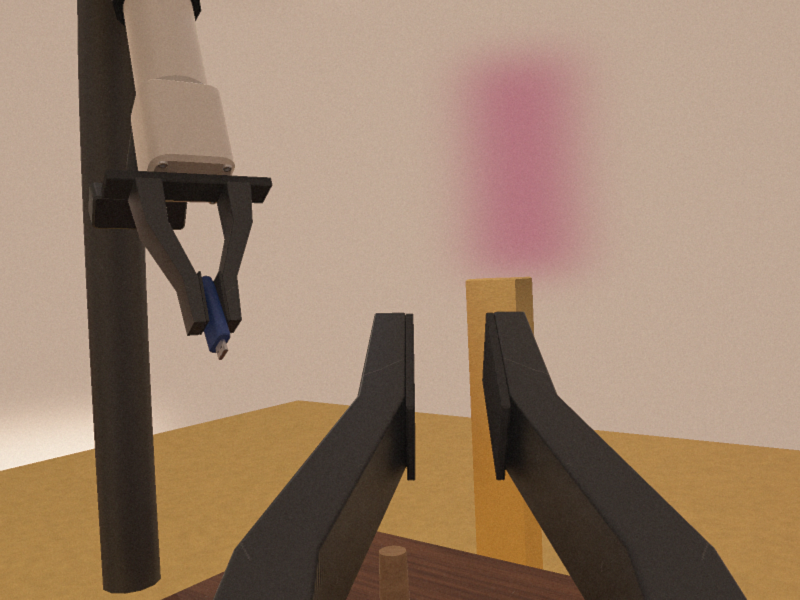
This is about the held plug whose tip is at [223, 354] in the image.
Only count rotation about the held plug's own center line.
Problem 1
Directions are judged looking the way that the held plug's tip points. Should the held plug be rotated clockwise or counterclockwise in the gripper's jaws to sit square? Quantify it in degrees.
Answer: clockwise, 13°

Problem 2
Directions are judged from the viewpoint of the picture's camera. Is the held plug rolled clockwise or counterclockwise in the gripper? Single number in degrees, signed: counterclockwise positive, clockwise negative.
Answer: -13

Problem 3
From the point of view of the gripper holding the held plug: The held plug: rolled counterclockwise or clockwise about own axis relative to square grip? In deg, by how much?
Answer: counterclockwise, 13°
